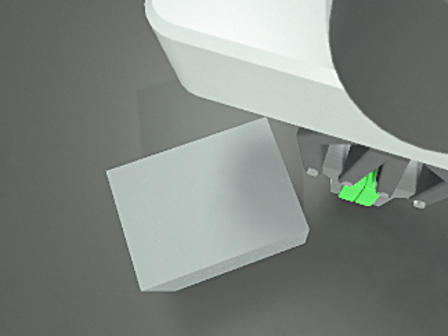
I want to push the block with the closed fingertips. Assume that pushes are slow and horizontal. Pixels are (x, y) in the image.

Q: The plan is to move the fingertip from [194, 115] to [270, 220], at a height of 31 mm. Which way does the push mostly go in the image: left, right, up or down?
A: down

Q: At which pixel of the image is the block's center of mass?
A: [216, 211]

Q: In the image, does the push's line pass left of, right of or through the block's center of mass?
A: Right of it

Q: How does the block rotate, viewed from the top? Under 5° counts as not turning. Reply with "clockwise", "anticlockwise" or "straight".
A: clockwise
